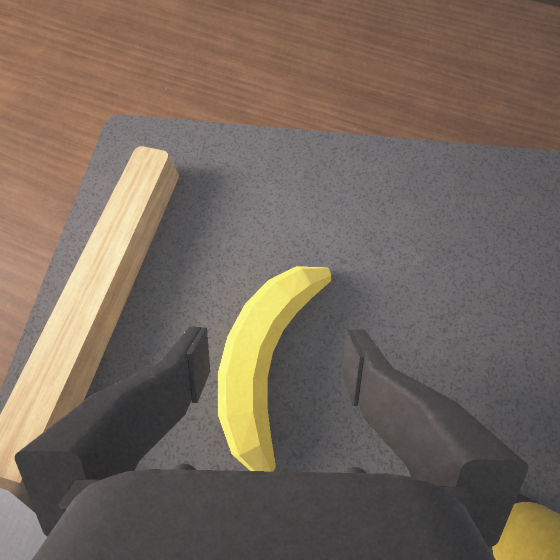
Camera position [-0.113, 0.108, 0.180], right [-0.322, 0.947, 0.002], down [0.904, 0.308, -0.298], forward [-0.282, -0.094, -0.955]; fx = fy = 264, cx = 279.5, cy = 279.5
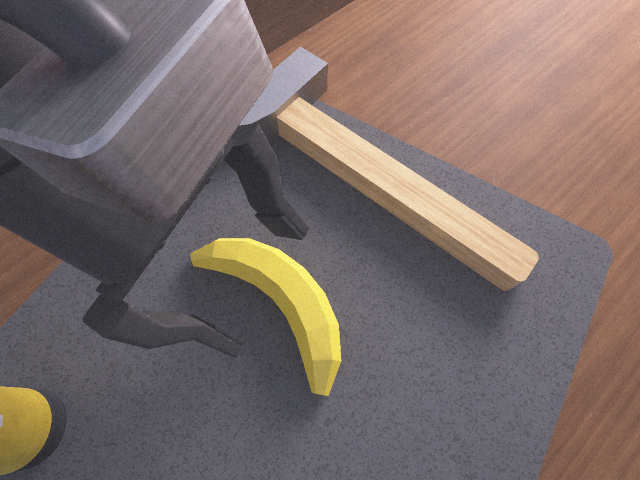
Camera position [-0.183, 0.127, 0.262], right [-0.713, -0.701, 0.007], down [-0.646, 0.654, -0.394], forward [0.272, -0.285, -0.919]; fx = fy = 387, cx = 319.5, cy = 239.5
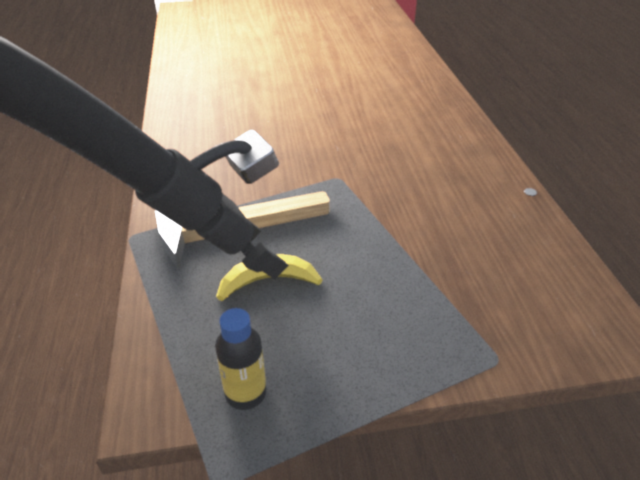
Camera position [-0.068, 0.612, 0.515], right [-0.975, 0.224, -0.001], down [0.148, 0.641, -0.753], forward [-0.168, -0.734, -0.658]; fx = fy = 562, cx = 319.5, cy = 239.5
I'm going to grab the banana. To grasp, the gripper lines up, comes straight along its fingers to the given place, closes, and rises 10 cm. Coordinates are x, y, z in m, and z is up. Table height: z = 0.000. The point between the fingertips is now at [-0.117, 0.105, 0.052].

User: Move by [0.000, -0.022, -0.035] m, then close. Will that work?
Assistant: Yes

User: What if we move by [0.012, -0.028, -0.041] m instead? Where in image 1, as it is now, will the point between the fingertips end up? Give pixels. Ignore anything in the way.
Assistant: [227, 356]

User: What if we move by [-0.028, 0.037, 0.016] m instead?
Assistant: [378, 314]

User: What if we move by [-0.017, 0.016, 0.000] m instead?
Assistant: [319, 326]

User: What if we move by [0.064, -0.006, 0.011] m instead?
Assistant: [202, 517]

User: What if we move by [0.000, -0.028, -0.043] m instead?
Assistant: [234, 338]

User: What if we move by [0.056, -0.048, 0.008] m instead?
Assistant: [117, 447]

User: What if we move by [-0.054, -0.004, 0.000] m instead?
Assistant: [302, 248]
